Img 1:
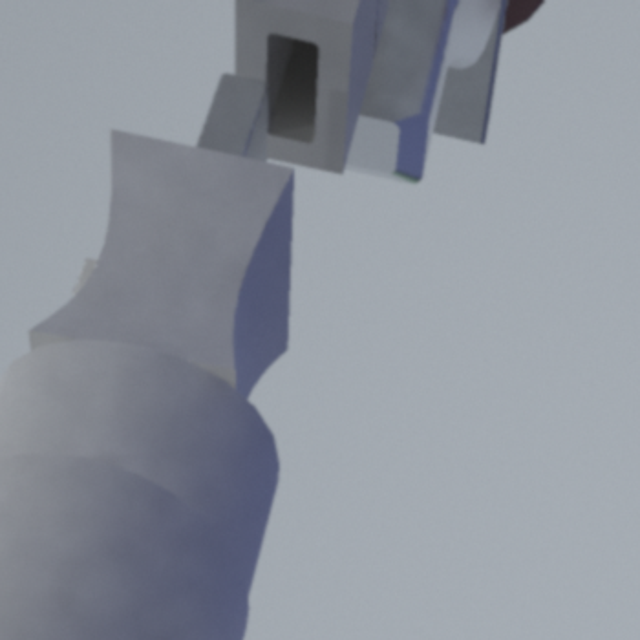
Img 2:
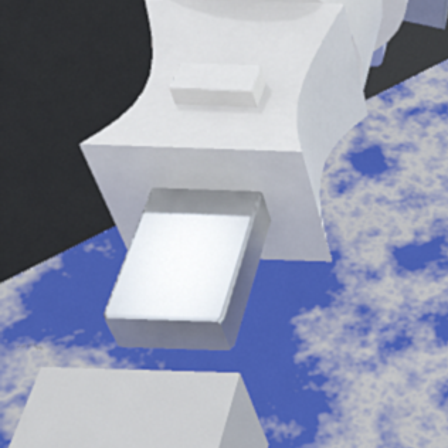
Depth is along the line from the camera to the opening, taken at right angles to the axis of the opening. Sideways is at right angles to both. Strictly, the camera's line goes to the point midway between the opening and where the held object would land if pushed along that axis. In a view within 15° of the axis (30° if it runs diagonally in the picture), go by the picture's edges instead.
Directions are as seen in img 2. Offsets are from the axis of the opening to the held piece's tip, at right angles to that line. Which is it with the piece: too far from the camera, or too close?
Too close to the camera, 2 mm.
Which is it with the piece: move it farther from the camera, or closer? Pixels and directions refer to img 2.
Move it farther from the camera, 2 mm.
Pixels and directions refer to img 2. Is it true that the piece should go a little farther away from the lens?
Yes
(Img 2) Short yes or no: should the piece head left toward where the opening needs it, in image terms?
No
